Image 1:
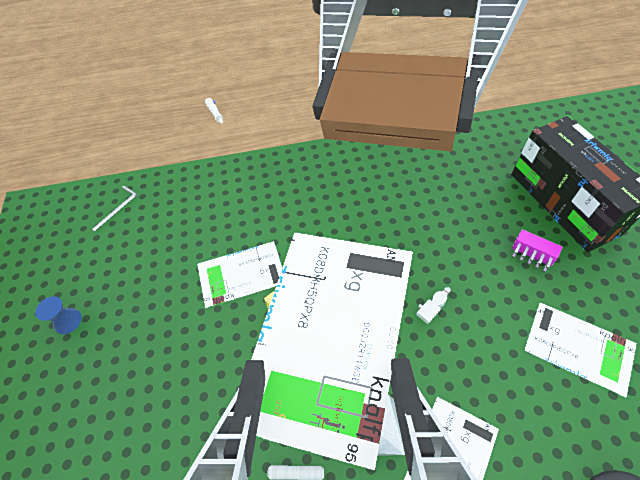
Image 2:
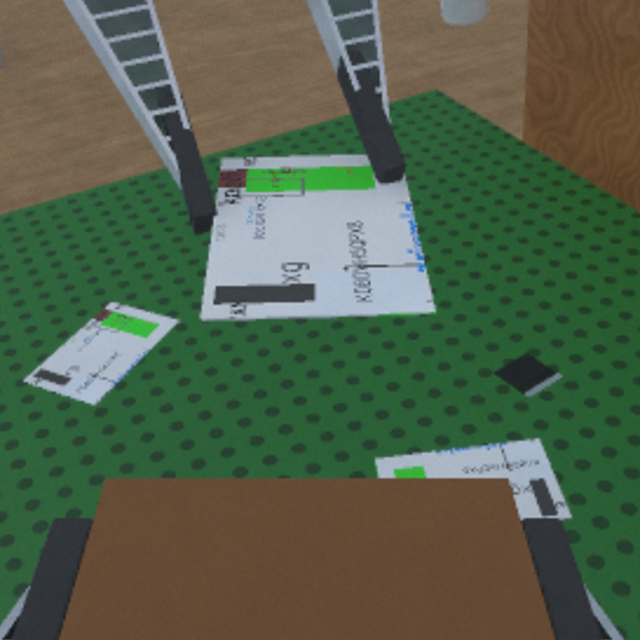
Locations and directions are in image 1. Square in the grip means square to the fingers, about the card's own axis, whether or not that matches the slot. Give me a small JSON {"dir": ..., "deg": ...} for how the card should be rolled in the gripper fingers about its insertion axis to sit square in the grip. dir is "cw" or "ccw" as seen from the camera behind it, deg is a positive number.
{"dir": "cw", "deg": 5.9}

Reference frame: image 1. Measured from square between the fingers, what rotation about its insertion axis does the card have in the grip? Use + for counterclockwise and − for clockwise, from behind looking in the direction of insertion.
5.9°

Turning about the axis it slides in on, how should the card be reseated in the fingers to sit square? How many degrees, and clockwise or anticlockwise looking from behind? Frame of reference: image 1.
5.9 degrees clockwise

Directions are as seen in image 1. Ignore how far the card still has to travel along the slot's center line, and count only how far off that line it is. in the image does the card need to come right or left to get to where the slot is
right

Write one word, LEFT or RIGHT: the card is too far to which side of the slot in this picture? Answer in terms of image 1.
LEFT

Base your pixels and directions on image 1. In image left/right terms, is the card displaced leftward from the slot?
Yes

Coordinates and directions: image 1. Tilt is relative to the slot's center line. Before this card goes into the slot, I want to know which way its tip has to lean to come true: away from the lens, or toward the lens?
Toward the lens

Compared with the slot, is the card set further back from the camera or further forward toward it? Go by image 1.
Further forward
